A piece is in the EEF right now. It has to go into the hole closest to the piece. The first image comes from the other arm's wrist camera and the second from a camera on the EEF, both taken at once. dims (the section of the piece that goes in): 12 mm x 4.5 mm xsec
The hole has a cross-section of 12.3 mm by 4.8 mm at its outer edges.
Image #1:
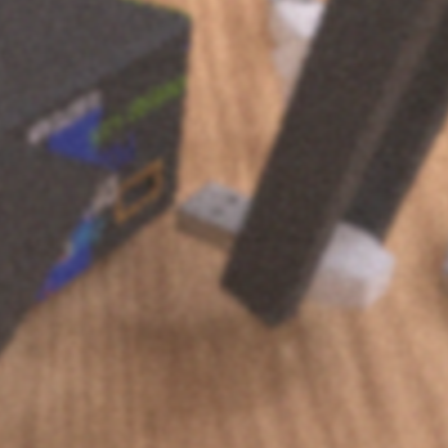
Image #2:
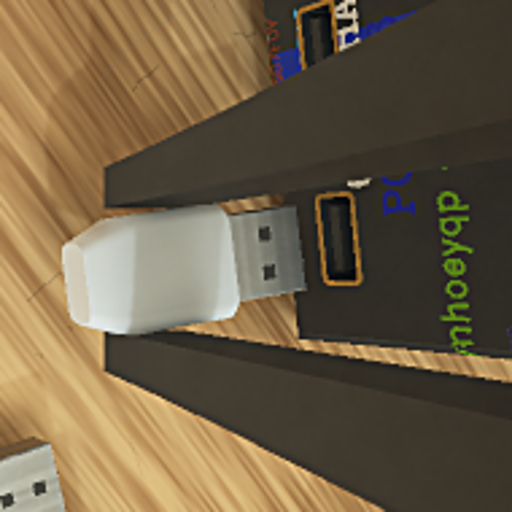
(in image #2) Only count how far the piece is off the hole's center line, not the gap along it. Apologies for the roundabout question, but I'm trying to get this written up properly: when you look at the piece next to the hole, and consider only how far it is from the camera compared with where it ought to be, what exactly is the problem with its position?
It's too close to the camera
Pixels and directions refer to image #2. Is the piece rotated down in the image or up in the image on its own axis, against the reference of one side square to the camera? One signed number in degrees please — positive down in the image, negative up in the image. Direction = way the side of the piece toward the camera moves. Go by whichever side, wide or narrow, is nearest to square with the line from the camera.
7
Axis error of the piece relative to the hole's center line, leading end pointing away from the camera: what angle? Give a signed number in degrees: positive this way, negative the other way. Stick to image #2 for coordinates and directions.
-5
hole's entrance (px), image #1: (138, 191)
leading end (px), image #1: (191, 204)
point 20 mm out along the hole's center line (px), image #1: (245, 227)
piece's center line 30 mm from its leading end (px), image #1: (359, 275)
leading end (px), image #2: (289, 247)
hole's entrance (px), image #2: (338, 239)
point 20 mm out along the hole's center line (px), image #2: (228, 256)
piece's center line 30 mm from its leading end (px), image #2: (98, 280)
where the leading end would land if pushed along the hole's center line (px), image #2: (343, 238)
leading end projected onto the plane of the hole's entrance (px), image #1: (138, 186)
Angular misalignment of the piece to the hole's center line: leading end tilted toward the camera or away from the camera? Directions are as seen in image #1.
toward
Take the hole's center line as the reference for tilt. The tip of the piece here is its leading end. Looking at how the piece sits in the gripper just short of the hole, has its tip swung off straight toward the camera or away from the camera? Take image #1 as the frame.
Its tip has swung 4° toward the camera.
